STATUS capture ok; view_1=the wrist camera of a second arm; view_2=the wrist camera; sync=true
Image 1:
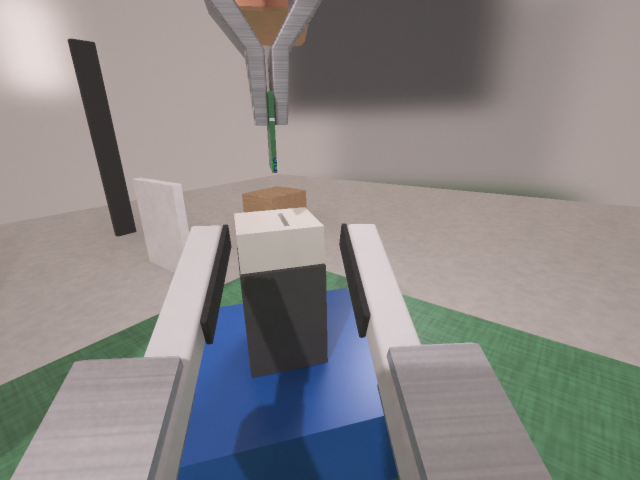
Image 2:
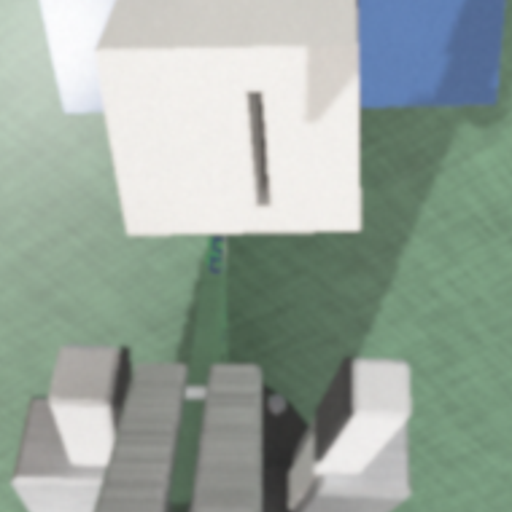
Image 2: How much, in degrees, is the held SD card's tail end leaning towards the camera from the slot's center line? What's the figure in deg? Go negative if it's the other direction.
-0.1

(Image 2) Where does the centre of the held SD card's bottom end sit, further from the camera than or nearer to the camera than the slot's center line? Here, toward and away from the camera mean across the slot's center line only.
further

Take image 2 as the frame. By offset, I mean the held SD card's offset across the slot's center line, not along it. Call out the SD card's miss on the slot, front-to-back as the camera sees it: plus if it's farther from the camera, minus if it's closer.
+2.7 mm

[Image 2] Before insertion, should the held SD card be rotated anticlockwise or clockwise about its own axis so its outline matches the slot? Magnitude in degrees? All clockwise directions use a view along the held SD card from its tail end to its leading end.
anticlockwise, 3.9 degrees

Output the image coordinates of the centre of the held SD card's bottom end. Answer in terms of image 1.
(273, 169)

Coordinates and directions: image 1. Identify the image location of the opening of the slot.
(283, 219)

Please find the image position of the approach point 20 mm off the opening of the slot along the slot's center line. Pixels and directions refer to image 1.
(280, 178)

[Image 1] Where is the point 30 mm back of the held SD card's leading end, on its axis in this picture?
(269, 98)

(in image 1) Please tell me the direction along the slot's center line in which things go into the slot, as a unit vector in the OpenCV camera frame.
[0.03, 0.94, 0.33]

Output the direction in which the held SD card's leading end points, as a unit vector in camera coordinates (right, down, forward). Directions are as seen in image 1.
[0.01, 0.94, 0.33]

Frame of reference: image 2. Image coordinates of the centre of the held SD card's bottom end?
(219, 294)

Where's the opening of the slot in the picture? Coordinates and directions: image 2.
(259, 151)

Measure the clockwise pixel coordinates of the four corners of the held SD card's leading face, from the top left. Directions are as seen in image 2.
(209, 231), (225, 231), (227, 351), (212, 351)

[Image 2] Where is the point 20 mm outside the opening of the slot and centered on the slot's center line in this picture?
(247, 254)

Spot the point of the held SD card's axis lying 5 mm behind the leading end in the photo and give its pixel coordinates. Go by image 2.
(214, 328)

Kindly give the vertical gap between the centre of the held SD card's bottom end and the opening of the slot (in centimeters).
2.46 cm

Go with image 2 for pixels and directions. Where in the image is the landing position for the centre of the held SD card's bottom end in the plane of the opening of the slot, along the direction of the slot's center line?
(237, 162)

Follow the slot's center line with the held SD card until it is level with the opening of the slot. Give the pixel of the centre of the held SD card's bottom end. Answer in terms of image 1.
(276, 221)
